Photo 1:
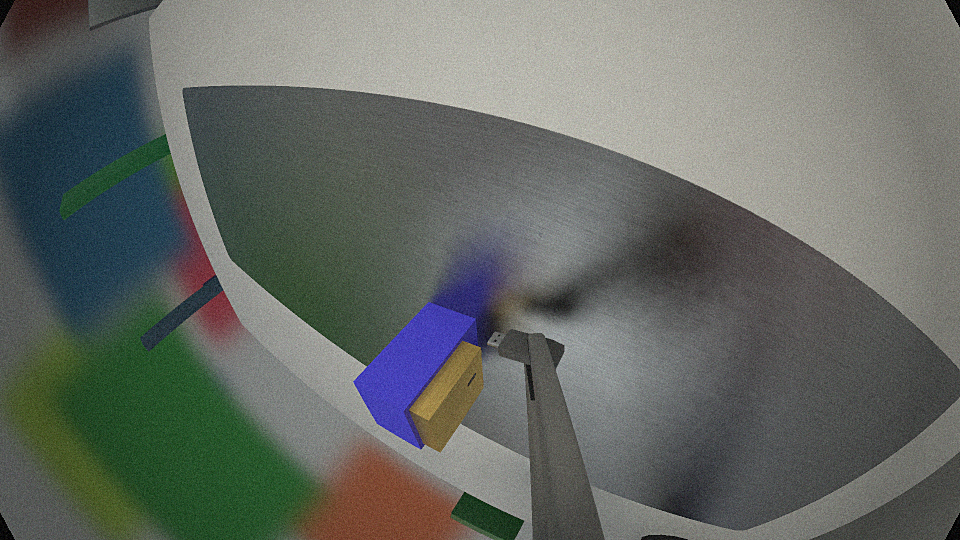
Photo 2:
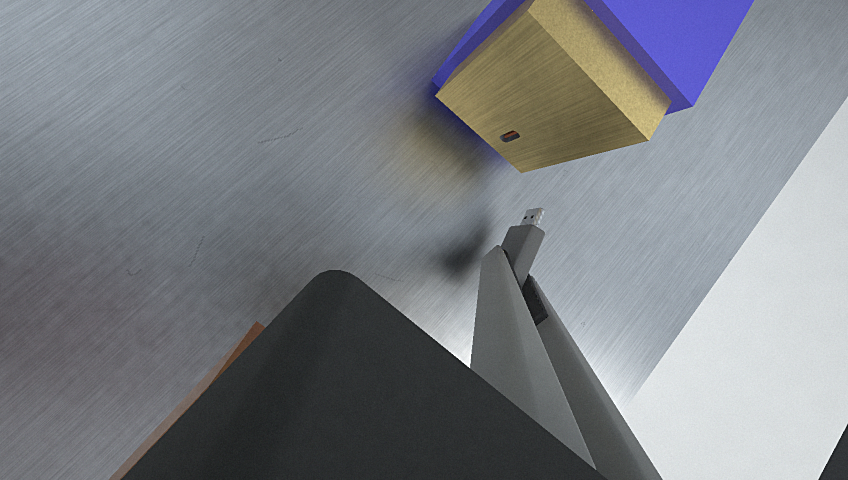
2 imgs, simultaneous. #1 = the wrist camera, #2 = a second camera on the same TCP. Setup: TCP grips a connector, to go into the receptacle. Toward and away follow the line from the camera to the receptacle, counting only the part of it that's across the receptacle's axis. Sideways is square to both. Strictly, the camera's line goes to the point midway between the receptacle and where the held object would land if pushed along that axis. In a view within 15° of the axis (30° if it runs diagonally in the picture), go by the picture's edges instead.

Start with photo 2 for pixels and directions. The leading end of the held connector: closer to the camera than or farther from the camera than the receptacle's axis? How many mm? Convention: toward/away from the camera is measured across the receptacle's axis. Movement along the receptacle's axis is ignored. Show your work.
Photo 2: tip at (535, 210), receptacle at (509, 136)
Photo 1: tip at (491, 338), receptacle at (471, 379)
Let g be the gap along the axis, d the offset away from photo 2's camera, and s the offset to the right in photo 2
s ≈ 18.3 mm
In photo 2 it looks 14.1 mm out along the axis: 0.88 g + 0.48 d - 0.04 s = 14.1
In photo 1 it looks -21.4 mm across the axis (down is positive): -0.99 d - 0.12 s = -21.4
Solving: g = 6.3 mm, d = 19.4 mm
So: 19.4 mm farther
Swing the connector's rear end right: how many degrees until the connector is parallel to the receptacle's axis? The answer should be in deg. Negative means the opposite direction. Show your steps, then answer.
Tip at (535, 210)
10 mm back along its center line: (523, 237)
If it were straight, that would be at (519, 235)
The difference has a component of 4.3 px right
At about 3.25 px/mm, that's 4.3 / 3.25 = 1.3 mm
Its rear end leans asin(1.3 / 10) = 7° that way, so its tip points left
So: -7
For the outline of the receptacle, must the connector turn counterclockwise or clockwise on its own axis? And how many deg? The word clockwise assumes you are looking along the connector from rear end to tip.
1 degree clockwise
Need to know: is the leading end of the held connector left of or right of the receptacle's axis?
right
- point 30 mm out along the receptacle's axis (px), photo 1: (526, 401)
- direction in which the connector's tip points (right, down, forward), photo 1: [-0.85, -0.16, 0.51]
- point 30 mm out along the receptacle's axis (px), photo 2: (451, 223)
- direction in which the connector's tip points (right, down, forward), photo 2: [0.44, -0.88, 0.18]
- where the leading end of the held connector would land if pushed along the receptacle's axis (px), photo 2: (546, 194)
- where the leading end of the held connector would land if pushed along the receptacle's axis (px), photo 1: (479, 333)
